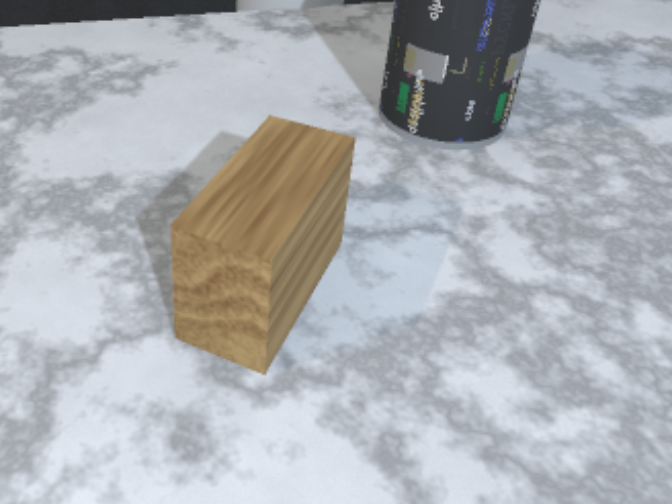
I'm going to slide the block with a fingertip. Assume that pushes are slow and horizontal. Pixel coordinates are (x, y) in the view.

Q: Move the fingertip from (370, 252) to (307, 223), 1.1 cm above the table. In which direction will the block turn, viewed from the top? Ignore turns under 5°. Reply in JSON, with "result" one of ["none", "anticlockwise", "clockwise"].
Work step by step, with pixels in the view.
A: In the view, it goes mostly left.
The center of mass is at (267, 235). Projected to the push's height, it's at (265, 268).
The push's line passes above the center of mass.
Pushing left, above the center of mass, turns it counterclockwise.
Answer: {"result": "anticlockwise"}
